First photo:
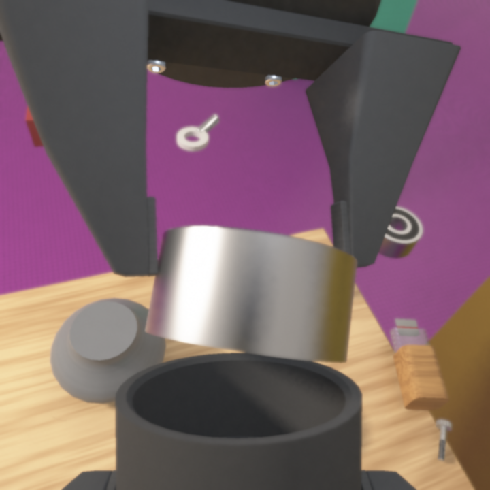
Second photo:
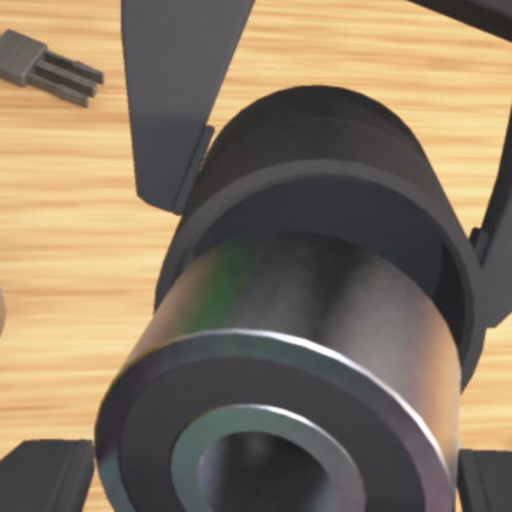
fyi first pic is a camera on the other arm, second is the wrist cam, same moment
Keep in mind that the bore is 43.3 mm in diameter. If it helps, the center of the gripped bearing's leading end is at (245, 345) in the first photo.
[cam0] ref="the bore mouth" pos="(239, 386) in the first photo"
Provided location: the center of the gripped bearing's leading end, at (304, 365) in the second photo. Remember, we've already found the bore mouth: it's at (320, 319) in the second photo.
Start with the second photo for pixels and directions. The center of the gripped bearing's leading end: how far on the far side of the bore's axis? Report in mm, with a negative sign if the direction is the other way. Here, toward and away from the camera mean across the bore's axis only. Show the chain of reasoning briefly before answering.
The second photo: leading end at (304, 365), bore at (320, 319)
The first photo: leading end at (245, 345), bore at (239, 386)
Let g be the gap along the axis, d the offset away from the second photo's camera, and s the offset to the right in the second photo
s ≈ -2.5 mm
In the second photo it looks 6.1 mm out along the axis: 0.49 g + 0.87 d + 0.02 s = 6.1
In the first photo it looks 8.4 mm out along the axis: 0.94 g + 0.32 d - 0.13 s = 8.4
Solving: g = 7.7 mm, d = 2.8 mm
Final answer: 2.8

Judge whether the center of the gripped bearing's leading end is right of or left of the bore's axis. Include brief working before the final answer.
Leading end at (304, 365), bore at (320, 319)
Gap along the axis ≈ 7.7 mm
Pushed straight in, it lands at (304, 336)
Its miss has a component of 16.8 px left
Scale that way ≈ 6.74 px/mm
Offset = 16.8 / 6.74 = 2.5 mm
Final answer: Left

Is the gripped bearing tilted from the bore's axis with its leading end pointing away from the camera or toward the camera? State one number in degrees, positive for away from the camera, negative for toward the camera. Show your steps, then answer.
Leading end at (304, 365)
20 mm back along its center line: (267, 481)
If it were straight, that would be at (304, 465)
The difference has a component of 19.7 px away from the camera
At about 7.63 px/mm, that's 19.7 / 7.63 = 2.6 mm
Its back end leans asin(2.6 / 20) = 7° that way, so its leading end points toward the camera
Final answer: -7
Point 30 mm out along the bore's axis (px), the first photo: (239, 241)
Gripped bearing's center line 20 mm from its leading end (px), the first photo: (258, 254)
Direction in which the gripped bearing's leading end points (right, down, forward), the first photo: [-0.15, 0.98, -0.17]
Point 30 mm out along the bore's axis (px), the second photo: (326, 458)
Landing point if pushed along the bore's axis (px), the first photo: (245, 380)
